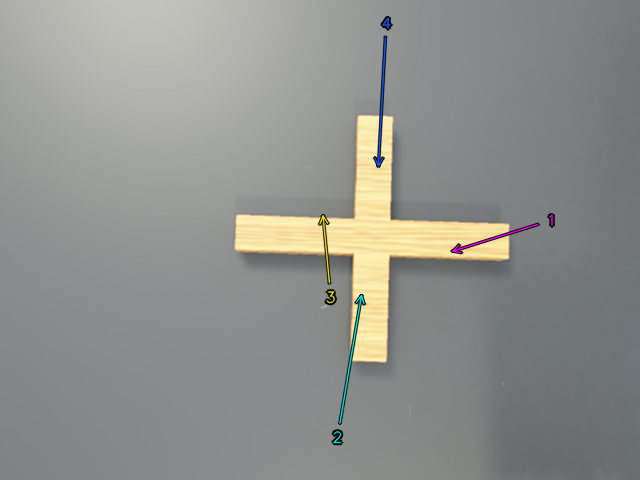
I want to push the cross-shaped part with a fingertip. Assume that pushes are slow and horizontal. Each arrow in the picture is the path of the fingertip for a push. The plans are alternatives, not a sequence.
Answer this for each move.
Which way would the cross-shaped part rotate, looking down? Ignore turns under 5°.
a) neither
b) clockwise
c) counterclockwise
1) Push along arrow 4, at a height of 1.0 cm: a
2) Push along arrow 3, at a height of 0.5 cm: b
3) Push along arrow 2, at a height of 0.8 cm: a
